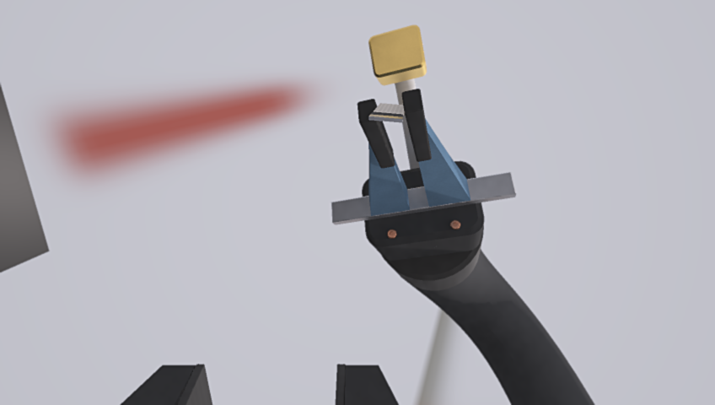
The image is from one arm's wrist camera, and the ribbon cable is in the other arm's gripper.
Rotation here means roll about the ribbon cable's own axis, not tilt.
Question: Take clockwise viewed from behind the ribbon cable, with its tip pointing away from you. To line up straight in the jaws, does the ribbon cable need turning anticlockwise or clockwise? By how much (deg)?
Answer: Clockwise, 16.6°
